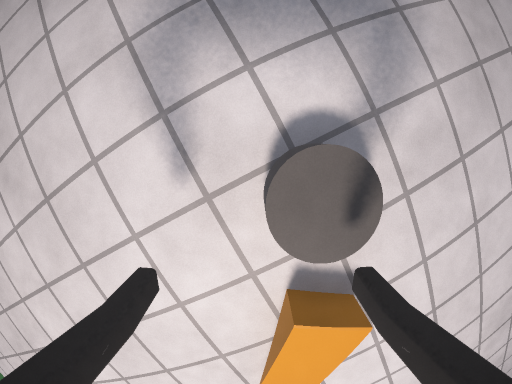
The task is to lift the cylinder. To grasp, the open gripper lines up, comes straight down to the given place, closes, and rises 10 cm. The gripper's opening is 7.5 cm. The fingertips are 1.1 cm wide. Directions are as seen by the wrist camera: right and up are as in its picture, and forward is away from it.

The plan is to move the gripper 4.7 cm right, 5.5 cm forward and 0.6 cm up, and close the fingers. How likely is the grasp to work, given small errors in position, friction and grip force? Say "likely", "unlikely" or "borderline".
unlikely

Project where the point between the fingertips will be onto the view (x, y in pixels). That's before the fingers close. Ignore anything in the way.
(337, 239)

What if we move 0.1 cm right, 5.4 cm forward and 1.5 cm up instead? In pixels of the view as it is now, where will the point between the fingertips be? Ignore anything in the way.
(256, 226)

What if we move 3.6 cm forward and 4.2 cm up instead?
(255, 176)

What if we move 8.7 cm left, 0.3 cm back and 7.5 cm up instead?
(60, 100)

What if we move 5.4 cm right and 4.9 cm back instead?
(471, 329)

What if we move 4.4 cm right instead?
(368, 279)

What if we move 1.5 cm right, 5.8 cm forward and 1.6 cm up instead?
(282, 224)

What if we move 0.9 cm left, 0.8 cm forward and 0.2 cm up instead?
(234, 272)
